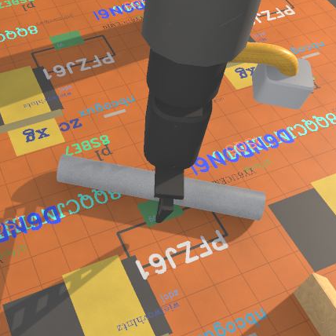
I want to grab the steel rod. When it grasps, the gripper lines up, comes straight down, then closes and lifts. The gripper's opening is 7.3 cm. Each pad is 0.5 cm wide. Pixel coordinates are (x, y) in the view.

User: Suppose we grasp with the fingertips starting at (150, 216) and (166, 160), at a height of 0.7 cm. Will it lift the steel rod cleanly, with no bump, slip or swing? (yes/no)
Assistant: yes
